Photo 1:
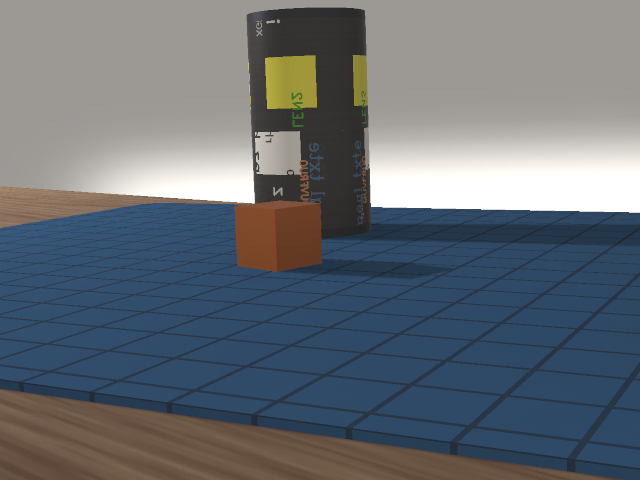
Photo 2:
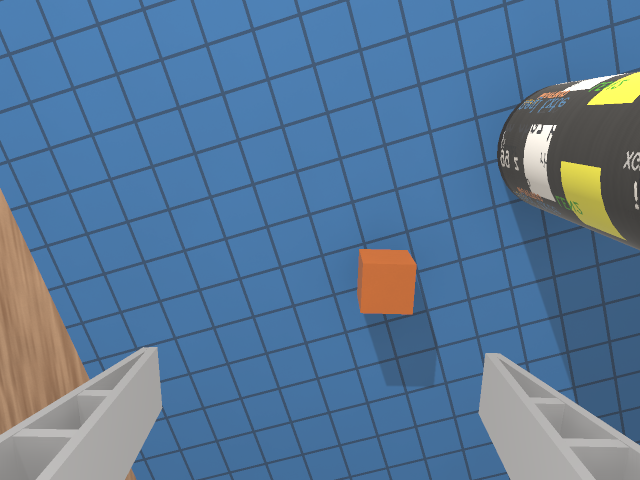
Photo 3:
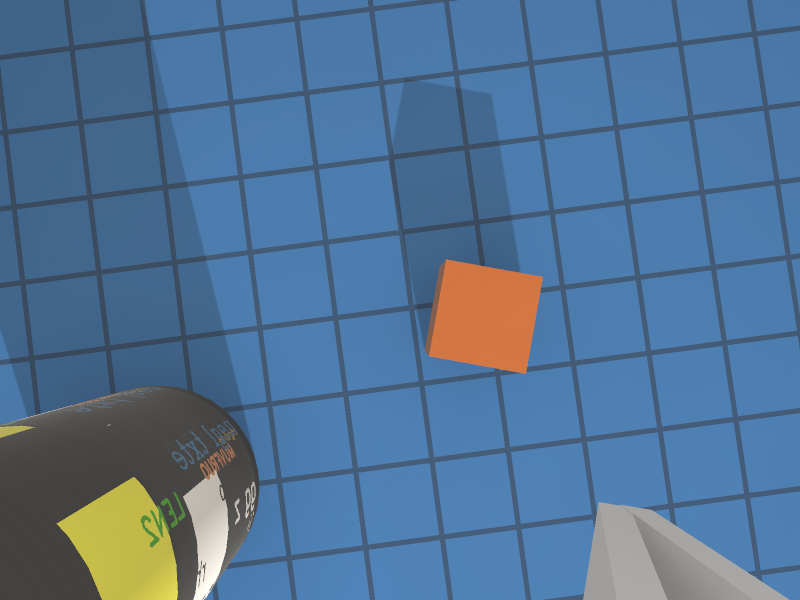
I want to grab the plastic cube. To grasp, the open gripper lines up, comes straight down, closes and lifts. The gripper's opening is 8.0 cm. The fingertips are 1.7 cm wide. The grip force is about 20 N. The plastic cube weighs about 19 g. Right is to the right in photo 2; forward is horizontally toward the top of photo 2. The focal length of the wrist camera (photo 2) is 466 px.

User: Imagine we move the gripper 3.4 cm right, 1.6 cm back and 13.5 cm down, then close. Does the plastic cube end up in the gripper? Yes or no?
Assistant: Yes

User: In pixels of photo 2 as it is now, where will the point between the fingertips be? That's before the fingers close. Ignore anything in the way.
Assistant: (385, 271)
